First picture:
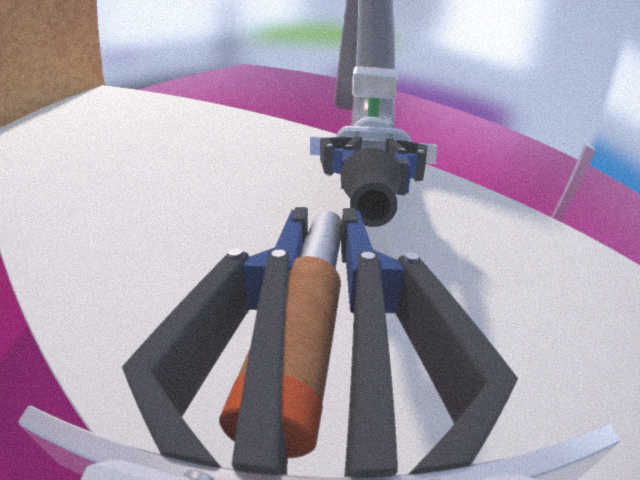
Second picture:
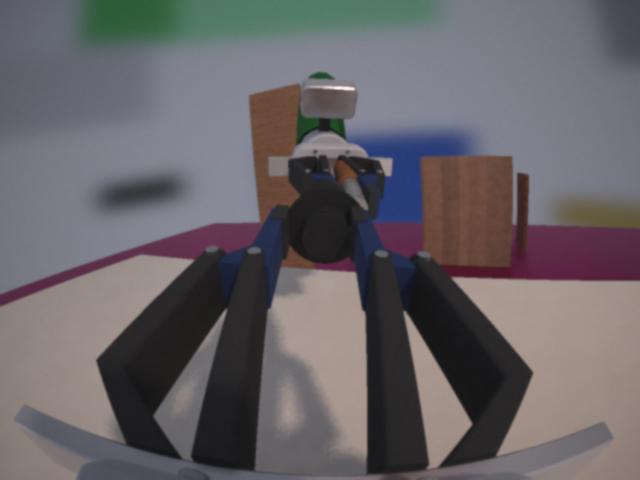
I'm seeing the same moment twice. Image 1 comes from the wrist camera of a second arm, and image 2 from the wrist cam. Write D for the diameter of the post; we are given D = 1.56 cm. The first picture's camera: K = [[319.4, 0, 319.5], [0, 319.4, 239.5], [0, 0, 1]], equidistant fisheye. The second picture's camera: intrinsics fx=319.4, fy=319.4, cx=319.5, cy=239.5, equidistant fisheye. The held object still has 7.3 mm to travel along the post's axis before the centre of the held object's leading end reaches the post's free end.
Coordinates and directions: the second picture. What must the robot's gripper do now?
Shift the held object 20.1 mm right and 13.8 mm away from the camera. Then guide it straight on.

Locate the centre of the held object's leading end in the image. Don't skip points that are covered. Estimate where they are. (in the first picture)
(373,205)

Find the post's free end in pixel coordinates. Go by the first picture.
(327,225)

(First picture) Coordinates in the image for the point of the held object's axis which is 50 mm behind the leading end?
(370,177)

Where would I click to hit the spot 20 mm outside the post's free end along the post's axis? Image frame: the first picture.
(331,211)

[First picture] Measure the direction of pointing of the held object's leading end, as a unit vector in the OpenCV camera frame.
[-0.12, 0.46, -0.88]

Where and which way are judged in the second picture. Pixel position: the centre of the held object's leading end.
(323,197)

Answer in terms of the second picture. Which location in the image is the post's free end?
(356,208)

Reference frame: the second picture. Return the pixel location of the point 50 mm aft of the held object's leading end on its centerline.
(325,227)

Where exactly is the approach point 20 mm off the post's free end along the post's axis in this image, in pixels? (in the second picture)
(359,220)

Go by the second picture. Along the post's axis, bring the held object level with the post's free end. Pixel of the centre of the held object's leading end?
(323,194)

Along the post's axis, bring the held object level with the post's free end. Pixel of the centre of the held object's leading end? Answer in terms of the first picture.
(374,210)

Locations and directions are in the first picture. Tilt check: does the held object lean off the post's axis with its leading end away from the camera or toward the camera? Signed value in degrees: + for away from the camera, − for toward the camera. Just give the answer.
1

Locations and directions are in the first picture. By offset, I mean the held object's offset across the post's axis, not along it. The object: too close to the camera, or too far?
Too close

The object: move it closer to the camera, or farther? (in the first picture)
Farther
